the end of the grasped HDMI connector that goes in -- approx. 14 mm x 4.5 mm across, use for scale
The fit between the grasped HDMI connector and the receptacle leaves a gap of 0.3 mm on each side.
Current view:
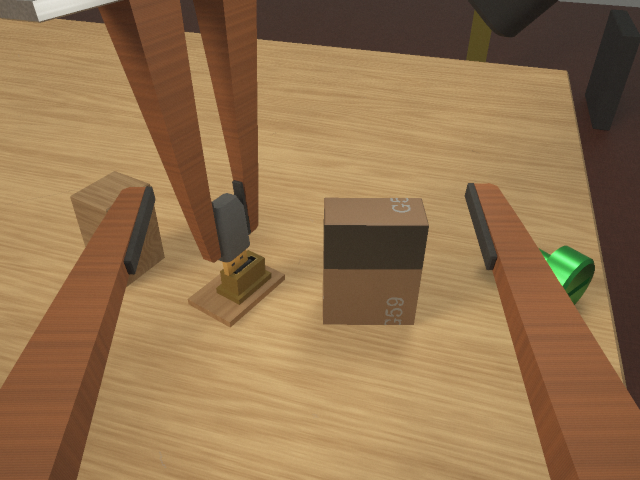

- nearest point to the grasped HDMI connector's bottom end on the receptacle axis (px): [242, 263]
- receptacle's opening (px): [242, 264]
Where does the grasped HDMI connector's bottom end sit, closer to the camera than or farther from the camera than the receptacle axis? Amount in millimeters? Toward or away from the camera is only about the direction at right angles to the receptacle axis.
closer, 1.8 mm
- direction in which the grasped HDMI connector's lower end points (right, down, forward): [0.07, 0.83, 0.55]
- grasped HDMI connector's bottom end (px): [235, 266]
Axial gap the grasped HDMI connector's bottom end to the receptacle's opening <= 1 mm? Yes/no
yes
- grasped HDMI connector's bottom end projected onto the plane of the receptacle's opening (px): [235, 267]
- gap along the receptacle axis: 0.4 mm
